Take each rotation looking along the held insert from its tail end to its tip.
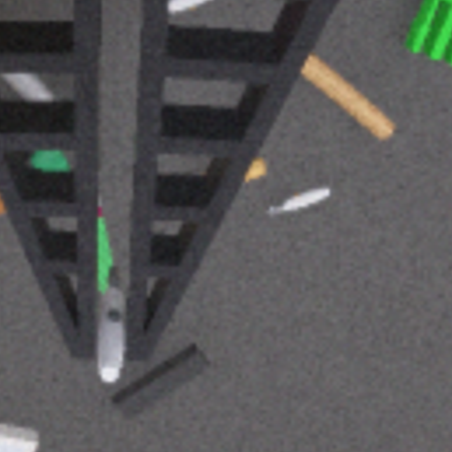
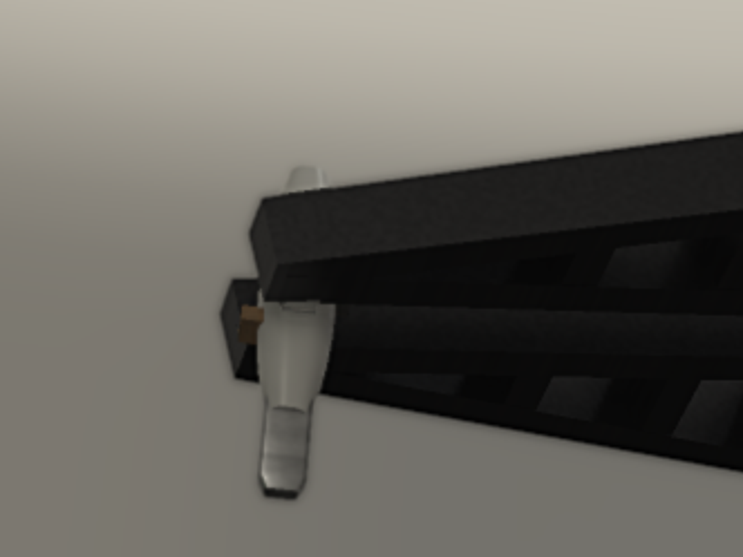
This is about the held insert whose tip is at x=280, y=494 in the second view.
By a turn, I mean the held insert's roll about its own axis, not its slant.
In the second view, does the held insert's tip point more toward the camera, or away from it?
Toward
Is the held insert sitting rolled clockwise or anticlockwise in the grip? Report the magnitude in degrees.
Clockwise, 8 deg
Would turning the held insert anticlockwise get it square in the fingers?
Yes
